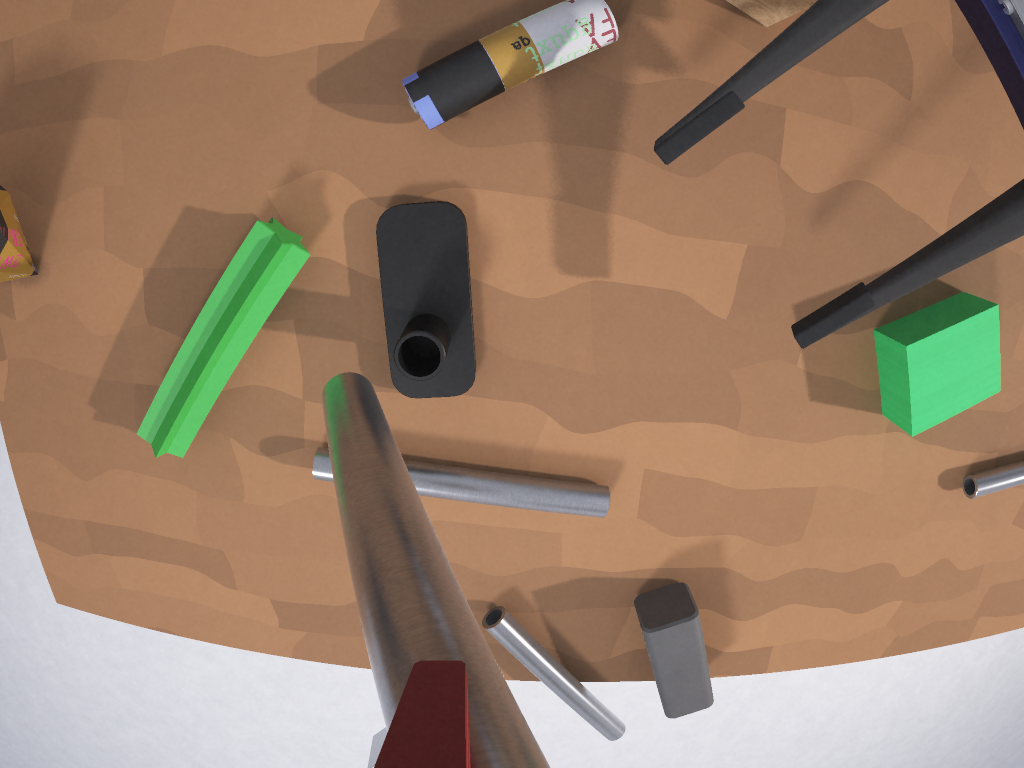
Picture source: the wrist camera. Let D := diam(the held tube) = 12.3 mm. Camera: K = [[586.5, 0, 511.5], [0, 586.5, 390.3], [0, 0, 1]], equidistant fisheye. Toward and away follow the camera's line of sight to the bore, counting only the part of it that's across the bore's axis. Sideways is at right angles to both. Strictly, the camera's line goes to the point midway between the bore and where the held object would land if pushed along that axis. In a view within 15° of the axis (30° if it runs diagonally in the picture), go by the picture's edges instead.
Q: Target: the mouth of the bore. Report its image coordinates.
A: (419, 356)
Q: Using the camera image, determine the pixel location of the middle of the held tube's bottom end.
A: (348, 398)
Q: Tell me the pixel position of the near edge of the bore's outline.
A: (429, 338)
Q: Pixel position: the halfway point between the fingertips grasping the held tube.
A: (449, 714)
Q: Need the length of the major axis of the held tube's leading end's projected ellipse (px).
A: 54 px
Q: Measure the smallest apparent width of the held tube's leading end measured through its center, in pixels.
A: 51 px
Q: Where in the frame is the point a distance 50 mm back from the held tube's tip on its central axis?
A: (380, 510)
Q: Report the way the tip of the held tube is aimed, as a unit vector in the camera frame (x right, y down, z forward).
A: [-0.34, -0.32, 0.88]
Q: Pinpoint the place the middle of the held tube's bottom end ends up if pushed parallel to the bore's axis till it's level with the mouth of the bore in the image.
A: (383, 343)
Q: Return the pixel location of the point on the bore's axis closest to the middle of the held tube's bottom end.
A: (396, 416)
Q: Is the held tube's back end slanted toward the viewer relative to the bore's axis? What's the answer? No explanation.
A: yes
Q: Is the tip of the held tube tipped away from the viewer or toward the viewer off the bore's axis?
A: away
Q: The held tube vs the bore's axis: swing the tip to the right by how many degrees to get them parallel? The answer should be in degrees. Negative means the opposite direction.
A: +15.5
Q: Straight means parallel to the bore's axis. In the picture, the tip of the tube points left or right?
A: left
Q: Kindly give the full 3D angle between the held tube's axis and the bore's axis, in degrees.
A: 18.5 degrees
